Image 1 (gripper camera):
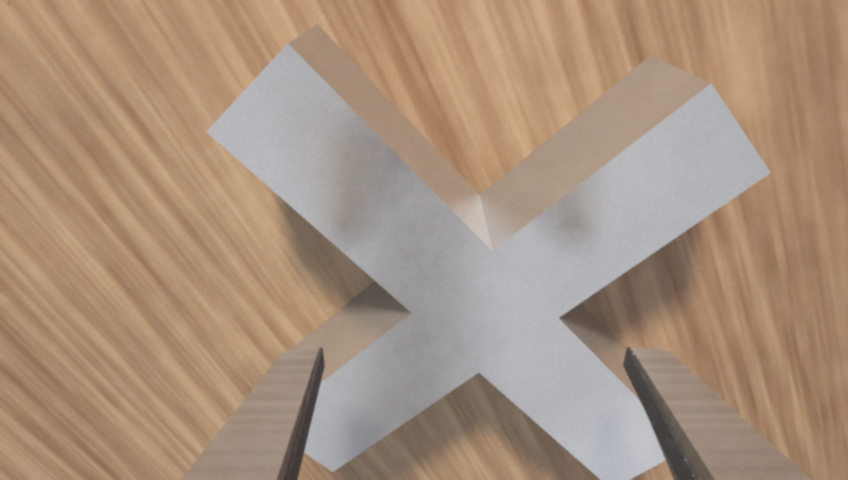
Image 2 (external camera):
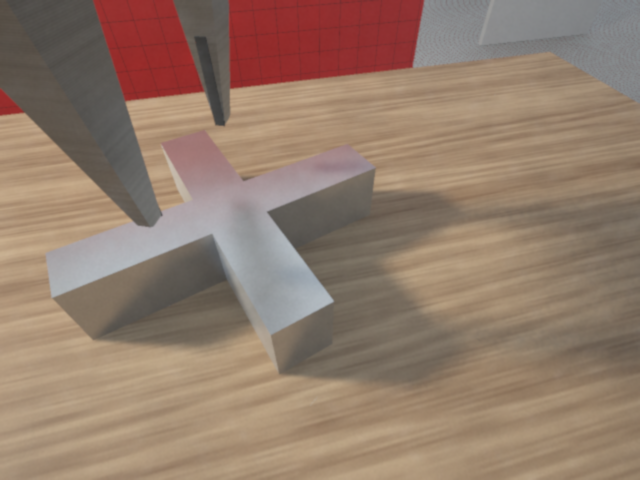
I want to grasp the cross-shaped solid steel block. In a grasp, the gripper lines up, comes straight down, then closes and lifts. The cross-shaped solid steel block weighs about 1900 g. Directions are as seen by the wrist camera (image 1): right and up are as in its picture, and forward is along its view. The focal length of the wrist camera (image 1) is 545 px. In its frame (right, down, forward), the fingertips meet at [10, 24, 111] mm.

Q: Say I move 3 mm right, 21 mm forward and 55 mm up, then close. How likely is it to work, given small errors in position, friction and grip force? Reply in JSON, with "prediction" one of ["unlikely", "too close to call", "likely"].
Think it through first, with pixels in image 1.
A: Open fingertips: [353, 111] and [606, 110]
Their height above the table: 17 mm
Way in: a finger hits the cross-shaped solid steel block at [340, 121].
Answer: {"prediction": "unlikely"}

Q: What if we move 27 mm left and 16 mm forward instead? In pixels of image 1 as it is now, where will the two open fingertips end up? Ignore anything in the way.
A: [220, 341] and [482, 341]

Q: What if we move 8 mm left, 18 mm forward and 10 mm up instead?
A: [305, 298] and [562, 297]

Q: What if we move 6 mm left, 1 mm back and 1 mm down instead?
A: [292, 360] and [597, 360]

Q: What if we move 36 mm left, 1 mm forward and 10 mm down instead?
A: [146, 406] and [444, 406]

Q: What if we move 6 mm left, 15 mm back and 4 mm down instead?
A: [276, 395] and [623, 394]

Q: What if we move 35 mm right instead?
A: [496, 356] and [796, 355]

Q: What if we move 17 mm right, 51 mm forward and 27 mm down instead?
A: [413, 411] and [619, 411]

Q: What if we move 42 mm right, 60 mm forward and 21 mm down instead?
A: [491, 383] and [686, 383]
